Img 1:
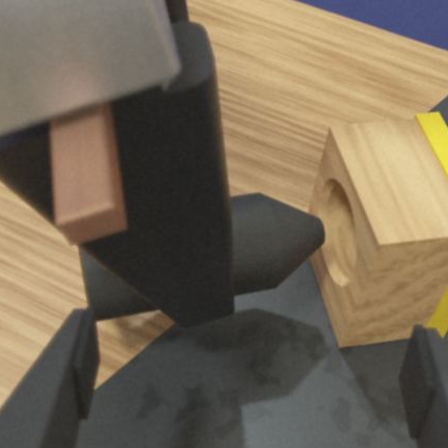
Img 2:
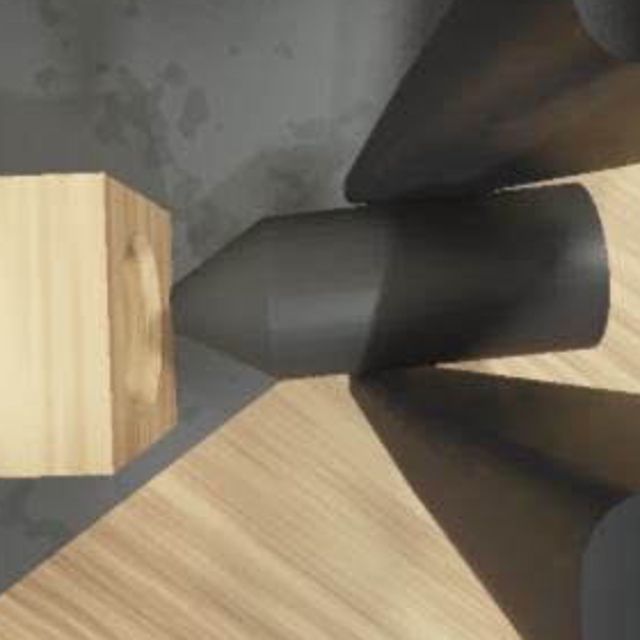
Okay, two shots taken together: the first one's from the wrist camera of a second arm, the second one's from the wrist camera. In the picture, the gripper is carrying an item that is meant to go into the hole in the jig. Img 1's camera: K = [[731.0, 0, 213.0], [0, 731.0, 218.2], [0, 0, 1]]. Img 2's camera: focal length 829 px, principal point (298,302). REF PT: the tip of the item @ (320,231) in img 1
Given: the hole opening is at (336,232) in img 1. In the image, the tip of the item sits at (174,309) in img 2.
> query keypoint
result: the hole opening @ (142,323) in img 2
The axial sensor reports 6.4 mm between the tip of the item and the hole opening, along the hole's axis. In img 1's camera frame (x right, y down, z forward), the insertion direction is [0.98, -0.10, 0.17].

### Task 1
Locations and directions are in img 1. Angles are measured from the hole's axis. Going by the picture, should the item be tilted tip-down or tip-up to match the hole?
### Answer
tip-down
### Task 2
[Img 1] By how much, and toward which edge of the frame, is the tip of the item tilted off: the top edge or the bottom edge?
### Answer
3° toward the top edge
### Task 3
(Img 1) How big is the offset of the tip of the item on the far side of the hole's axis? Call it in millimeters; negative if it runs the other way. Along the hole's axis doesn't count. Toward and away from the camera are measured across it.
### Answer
-4.6
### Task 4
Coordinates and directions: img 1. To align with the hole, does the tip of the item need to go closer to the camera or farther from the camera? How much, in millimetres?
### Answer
4.6 mm farther
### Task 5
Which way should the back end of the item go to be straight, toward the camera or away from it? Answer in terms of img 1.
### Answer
Away from the camera, by 3°.
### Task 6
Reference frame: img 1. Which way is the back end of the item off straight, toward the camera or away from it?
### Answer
Toward the camera, by 3°.
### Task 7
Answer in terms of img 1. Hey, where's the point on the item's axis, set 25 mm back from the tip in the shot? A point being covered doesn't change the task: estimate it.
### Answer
(235,245)
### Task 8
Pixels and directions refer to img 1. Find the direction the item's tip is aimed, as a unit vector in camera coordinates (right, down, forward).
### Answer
[0.96, -0.16, 0.22]
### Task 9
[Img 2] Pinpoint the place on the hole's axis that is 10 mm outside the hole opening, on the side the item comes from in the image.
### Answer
(200,321)
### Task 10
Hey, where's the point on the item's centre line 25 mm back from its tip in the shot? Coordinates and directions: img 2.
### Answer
(324,293)
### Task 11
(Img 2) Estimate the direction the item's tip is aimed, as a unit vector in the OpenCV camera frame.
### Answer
[-0.99, 0.11, 0.04]
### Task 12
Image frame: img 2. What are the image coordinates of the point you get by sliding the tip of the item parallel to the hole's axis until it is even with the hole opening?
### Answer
(136,310)
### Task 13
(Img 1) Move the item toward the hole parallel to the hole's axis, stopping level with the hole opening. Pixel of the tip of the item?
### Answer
(341,228)
